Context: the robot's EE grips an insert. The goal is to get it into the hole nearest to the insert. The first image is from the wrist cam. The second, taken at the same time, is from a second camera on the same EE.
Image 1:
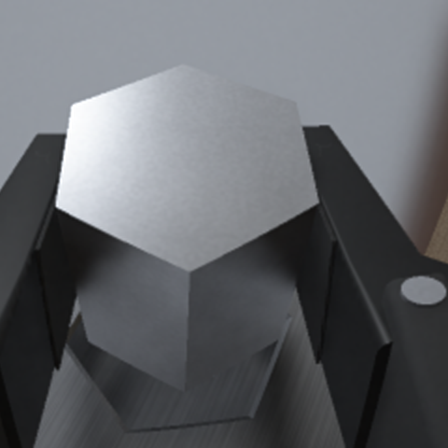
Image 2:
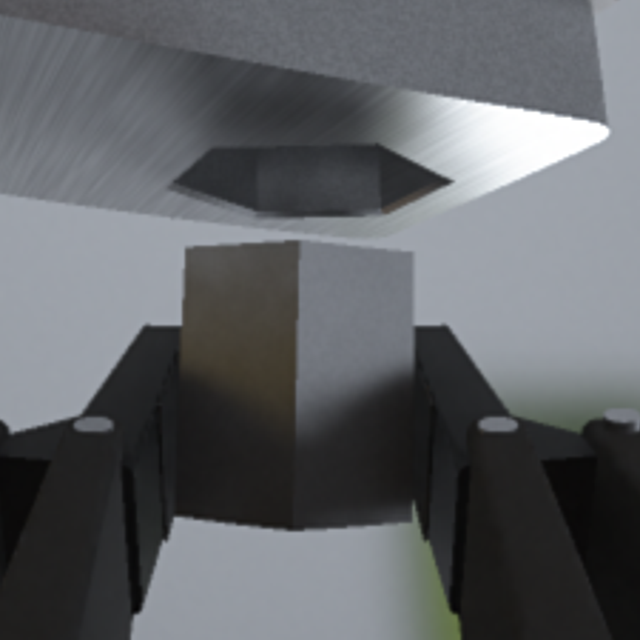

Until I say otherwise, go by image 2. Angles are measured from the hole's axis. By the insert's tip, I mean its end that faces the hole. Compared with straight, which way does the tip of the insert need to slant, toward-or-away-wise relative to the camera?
Away from the camera
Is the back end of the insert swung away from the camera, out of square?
Yes
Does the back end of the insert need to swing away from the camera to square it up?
No
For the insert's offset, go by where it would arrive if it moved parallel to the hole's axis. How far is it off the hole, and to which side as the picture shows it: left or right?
1.3 mm to the left
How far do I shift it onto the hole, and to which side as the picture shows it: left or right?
1.3 mm to the right
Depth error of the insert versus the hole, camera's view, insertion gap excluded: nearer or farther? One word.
farther
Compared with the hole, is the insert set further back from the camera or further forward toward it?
Further back
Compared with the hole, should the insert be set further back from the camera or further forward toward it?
Further forward
